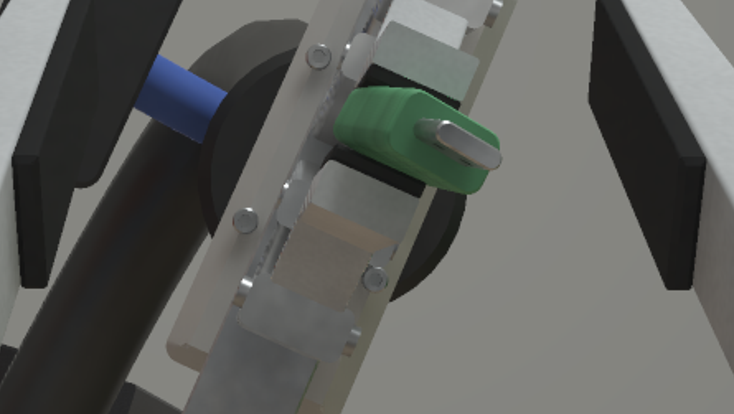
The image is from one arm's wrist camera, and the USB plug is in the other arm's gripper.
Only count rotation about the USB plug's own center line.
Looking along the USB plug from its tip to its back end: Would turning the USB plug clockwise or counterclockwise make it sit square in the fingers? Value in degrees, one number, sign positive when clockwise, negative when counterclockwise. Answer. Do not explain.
-4
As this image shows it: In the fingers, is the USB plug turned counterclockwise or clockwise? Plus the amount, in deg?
Clockwise, 4 degrees
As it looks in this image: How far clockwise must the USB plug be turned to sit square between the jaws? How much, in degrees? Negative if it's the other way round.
-4
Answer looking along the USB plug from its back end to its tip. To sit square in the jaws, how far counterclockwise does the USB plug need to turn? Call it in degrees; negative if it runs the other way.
-4
